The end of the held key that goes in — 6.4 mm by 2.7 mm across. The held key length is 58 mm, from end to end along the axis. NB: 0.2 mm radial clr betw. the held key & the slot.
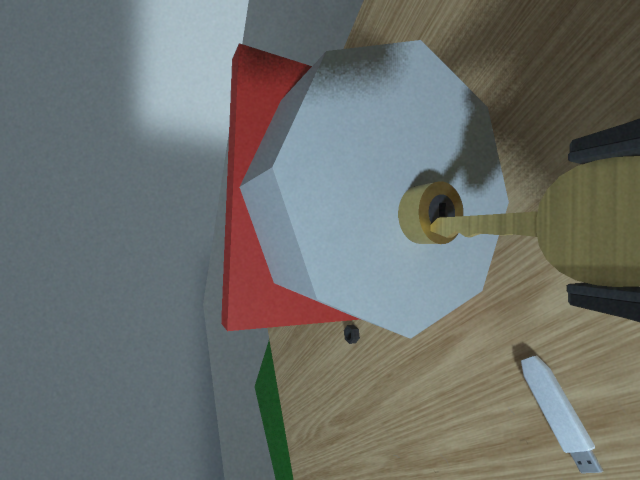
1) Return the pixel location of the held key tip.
(433, 228)
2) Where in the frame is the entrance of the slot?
(442, 212)
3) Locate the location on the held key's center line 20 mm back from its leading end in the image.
(491, 226)
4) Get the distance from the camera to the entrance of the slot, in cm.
11.6 cm
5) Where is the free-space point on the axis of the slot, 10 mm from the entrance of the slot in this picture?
(467, 210)
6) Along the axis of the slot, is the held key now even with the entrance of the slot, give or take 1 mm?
Yes
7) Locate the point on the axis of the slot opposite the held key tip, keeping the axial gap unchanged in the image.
(442, 212)
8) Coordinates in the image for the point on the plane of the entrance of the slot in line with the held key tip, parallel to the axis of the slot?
(432, 228)
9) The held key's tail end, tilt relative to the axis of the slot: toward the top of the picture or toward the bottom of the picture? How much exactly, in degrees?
0°
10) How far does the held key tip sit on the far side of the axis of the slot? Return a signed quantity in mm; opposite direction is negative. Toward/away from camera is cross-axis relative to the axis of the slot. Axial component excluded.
-4.6
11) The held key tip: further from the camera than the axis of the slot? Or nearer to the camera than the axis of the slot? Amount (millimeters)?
4.6 mm nearer
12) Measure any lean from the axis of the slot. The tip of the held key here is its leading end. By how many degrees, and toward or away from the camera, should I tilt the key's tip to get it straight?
3 degrees, away from the camera.
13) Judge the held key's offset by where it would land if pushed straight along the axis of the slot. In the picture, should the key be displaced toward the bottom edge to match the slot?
No
